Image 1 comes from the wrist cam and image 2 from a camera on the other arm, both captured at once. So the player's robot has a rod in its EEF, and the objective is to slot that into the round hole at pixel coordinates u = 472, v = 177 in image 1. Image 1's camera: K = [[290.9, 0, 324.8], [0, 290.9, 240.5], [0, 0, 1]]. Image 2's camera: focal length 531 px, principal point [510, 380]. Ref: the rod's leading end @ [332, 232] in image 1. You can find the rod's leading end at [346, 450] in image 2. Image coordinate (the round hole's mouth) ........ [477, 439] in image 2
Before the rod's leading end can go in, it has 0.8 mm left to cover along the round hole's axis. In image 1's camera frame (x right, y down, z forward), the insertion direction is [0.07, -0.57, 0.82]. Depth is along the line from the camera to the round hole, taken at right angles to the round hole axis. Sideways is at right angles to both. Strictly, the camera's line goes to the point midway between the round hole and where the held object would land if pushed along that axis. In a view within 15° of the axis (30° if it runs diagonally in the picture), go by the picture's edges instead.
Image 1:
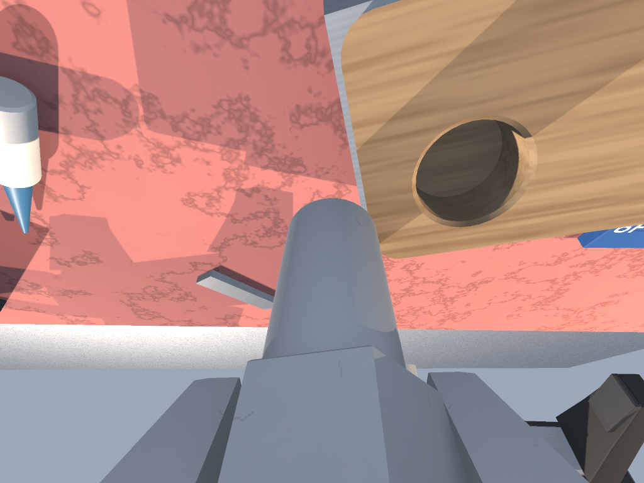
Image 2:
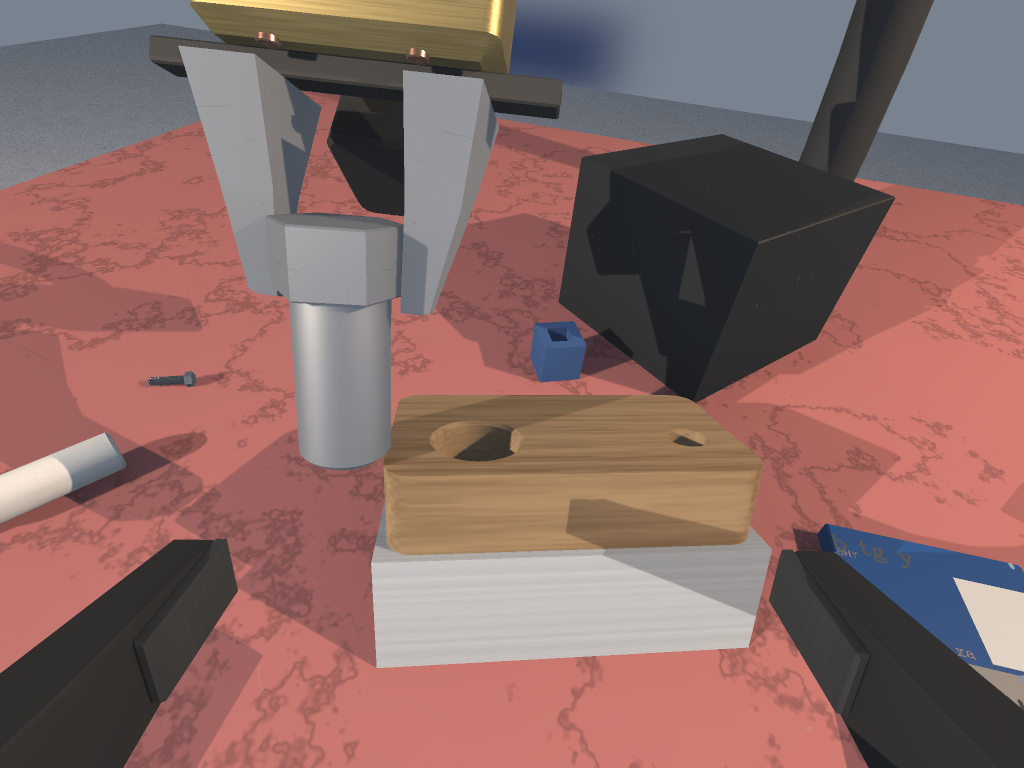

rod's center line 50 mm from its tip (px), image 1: [332, 422]
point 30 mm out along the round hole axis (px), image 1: [534, 247]
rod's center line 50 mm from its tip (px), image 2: [340, 278]
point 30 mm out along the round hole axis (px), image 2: [479, 346]
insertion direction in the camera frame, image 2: [-0.04, 0.94, 0.33]
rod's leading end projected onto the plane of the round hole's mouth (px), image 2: [346, 453]
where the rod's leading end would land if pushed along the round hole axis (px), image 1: [332, 231]
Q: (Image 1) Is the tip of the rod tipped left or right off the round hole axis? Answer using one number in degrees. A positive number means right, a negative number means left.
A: -2
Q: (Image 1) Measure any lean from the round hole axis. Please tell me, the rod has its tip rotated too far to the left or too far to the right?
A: Too far to the left.
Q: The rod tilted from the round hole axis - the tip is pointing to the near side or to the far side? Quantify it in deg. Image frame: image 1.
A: near side, 3 deg
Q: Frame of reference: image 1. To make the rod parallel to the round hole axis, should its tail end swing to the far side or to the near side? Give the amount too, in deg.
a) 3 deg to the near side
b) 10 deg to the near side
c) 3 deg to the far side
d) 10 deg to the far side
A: a
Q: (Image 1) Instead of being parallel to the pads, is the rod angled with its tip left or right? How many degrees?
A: right, 1 deg
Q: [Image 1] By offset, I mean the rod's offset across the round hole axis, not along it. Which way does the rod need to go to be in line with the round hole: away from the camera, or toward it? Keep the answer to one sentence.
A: It needs to go toward the camera.
